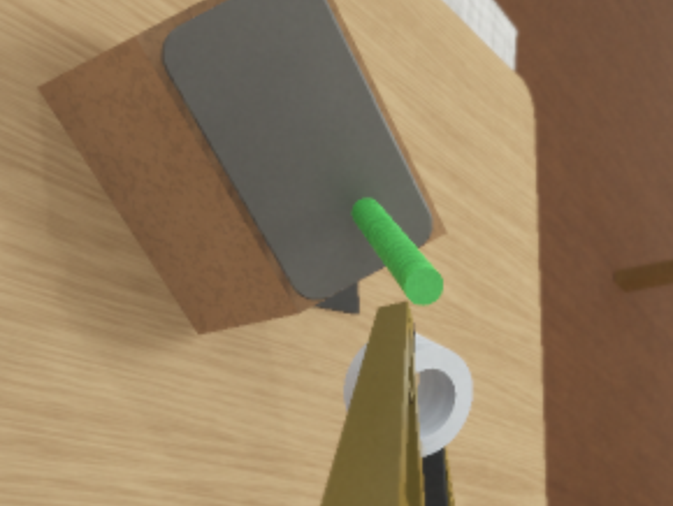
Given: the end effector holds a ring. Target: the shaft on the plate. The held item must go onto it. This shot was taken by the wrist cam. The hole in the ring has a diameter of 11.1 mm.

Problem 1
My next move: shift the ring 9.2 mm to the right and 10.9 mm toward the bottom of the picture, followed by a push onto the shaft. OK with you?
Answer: No. That move goes the wrong way. Tilt the ring's tail end 19° to the left and 3° toward the bottom of the picture, pivoting on its leading end. Shift the ring 9.2 mm to the right and 10.9 mm toward the top of the picture. Then slide it straight on.
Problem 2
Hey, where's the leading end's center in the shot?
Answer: [390, 381]
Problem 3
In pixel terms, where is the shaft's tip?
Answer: [424, 286]
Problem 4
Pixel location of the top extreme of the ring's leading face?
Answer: [389, 330]
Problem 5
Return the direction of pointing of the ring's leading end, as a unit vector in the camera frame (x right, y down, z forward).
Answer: [-0.53, -0.22, 0.82]
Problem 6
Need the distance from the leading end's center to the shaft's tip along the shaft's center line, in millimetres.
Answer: 14.6 mm
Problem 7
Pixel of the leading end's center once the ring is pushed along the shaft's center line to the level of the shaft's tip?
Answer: [374, 348]
